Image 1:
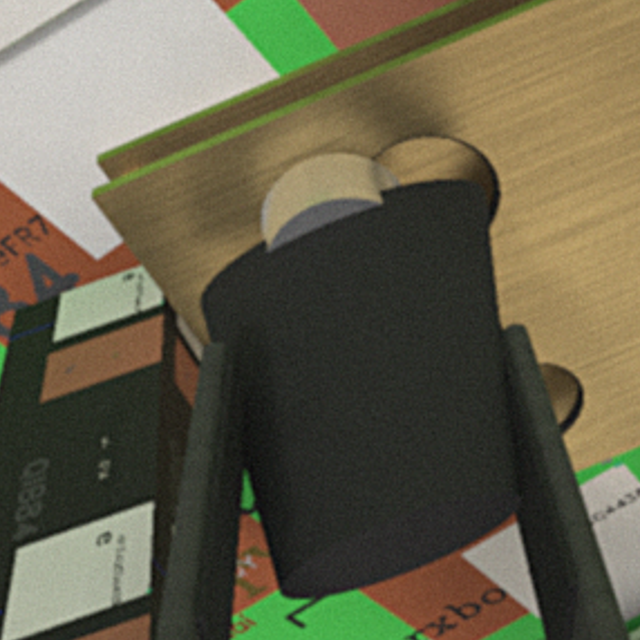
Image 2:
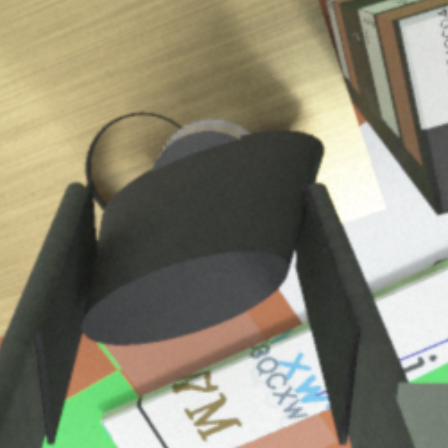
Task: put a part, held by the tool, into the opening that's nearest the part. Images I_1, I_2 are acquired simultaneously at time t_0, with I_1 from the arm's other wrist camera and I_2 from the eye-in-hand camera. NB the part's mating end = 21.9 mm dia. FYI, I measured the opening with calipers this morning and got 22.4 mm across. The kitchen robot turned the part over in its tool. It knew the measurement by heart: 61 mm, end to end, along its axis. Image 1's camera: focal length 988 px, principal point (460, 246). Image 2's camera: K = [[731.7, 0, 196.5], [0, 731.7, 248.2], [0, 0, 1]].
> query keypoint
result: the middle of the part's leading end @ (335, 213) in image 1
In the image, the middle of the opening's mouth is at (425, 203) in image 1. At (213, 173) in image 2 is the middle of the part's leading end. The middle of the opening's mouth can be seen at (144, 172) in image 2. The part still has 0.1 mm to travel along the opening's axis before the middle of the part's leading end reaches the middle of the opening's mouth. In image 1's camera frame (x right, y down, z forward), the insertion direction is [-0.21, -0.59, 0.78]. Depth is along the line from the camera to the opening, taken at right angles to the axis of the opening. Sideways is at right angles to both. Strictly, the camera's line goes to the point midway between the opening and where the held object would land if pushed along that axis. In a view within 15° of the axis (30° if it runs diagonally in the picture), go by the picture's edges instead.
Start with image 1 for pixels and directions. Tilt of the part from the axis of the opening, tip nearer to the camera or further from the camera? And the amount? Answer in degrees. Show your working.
If it were straight, the part would be seen about 35° from end-on
It's seen about 35° from end-on
Its tail end leans 35 - 35 = 0°
Answer: 0°
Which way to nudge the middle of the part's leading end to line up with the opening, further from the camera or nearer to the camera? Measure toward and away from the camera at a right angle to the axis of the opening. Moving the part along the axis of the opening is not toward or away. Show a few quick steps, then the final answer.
Image 1: tip at (335, 213), opening at (425, 203)
Image 2: tip at (213, 173), opening at (144, 172)
Let g be the gap along the axis, d the offset away from image 1's camera, and s the offset to the right in image 1
s ≈ -13.4 mm
In image 1 it looks -2.8 mm out along the axis: 0.58 g + 0.81 d + 0.06 s = -2.8
In image 2 it looks -6.8 mm out along the axis: 0.29 g - 0.71 d + 0.64 s = -6.8
Solving: g = 0.0 mm, d = -2.5 mm
Answer: further
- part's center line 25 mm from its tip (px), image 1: (356, 321)
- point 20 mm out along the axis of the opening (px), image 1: (451, 284)
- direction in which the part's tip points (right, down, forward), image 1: [-0.21, -0.59, 0.78]
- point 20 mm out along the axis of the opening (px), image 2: (127, 201)
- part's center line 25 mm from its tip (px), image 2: (203, 211)
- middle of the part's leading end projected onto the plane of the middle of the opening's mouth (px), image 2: (213, 173)
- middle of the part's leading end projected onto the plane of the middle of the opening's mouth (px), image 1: (335, 212)
